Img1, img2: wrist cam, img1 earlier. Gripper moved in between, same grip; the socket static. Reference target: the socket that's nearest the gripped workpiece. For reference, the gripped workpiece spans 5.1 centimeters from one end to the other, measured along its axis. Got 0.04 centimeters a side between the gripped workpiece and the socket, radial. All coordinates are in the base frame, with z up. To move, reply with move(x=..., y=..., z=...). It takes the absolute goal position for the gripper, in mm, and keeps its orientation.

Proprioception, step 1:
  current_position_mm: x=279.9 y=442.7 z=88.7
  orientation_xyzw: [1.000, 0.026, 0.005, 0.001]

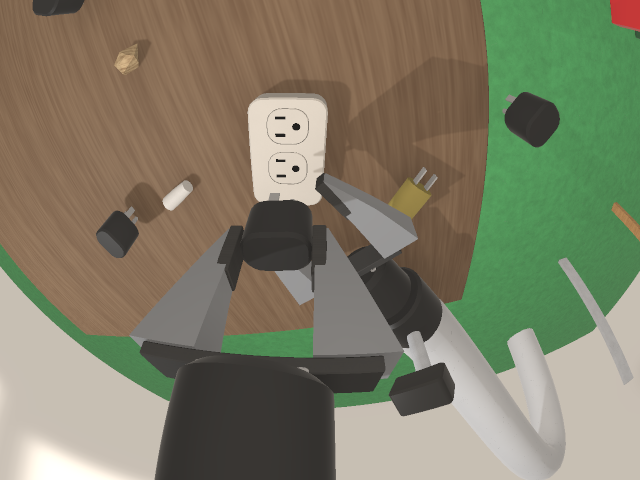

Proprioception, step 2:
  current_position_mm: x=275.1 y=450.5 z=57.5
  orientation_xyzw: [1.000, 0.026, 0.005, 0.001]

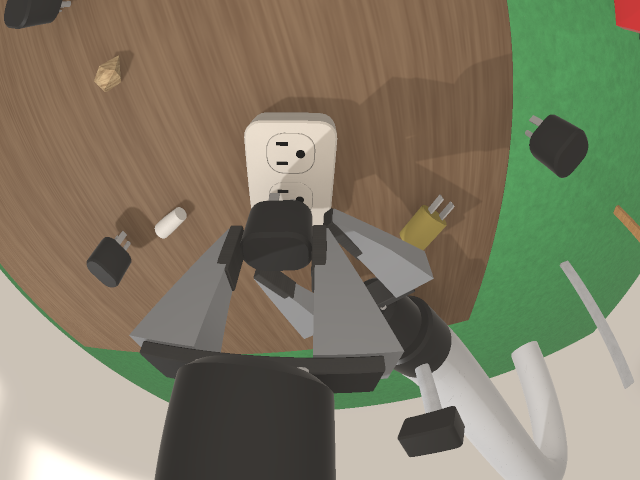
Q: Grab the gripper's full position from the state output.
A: x=275.1 y=450.5 z=57.5
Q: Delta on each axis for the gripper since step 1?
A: x=-4.8 y=7.8 z=-31.2
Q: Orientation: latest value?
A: [1.000, 0.026, 0.005, 0.001]
